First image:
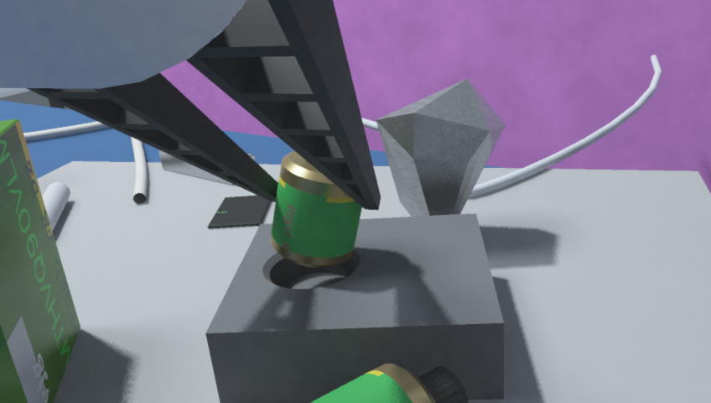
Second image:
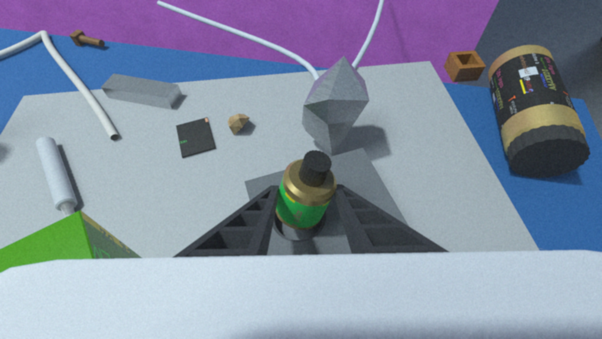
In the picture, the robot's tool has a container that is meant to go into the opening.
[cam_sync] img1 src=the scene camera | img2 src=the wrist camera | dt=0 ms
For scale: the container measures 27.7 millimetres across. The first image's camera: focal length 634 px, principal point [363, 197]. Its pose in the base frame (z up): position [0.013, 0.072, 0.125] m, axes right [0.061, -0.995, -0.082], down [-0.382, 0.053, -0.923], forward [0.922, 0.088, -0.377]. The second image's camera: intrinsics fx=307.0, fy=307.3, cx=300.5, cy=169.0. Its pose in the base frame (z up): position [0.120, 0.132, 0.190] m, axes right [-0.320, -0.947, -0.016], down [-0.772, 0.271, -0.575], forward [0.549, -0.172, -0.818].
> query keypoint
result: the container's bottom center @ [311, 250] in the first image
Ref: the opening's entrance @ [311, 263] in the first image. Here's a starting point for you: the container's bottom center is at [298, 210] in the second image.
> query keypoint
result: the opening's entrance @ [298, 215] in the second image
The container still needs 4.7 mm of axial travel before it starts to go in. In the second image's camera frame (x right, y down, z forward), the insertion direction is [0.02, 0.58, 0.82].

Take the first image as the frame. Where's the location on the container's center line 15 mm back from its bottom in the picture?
[318, 209]
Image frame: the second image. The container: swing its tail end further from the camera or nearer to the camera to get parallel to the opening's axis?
nearer
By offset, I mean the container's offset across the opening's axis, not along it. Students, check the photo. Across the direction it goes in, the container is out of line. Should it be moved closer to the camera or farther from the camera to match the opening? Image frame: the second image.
Closer
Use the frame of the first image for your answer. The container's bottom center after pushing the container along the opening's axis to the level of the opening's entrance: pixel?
[312, 262]
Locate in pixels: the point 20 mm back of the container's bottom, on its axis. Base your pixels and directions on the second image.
[306, 190]
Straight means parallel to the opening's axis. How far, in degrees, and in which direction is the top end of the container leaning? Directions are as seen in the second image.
14° to the right
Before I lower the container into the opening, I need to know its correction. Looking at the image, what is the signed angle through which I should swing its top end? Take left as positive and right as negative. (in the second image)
14°
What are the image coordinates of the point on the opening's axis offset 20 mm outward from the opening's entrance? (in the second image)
[297, 198]
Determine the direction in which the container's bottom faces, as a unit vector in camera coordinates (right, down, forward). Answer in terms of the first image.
[-0.18, 0.91, 0.37]
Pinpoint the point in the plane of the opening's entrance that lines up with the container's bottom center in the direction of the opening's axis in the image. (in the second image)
[298, 214]
